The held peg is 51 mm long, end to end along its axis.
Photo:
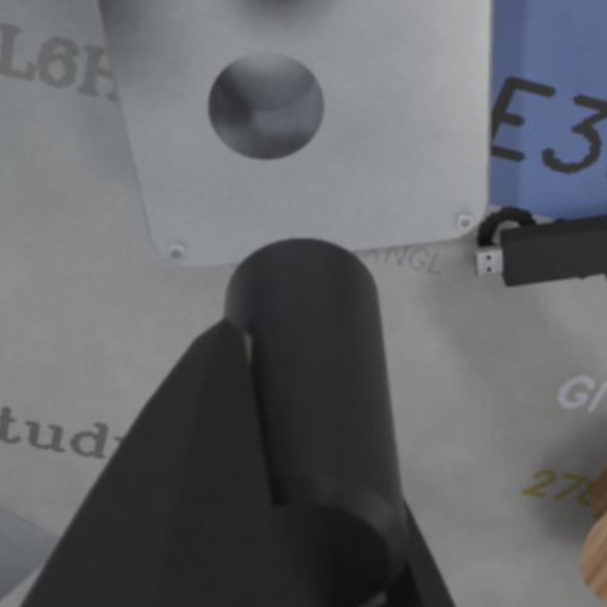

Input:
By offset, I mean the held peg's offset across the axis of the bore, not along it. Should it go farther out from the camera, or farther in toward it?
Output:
Farther out from the camera, 2.2 mm.
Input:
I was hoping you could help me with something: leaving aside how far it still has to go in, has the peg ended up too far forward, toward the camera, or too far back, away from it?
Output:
forward
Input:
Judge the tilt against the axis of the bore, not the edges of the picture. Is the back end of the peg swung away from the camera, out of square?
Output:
No
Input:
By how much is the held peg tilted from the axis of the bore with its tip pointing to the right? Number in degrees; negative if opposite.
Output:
2
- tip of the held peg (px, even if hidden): [301, 297]
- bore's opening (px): [266, 108]
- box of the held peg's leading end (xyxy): [239, 243, 364, 347]
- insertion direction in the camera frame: [-0.03, -0.63, 0.78]
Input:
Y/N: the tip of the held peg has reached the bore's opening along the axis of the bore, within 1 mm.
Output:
no
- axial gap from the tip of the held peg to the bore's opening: 67.1 mm
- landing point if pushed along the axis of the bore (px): [287, 96]
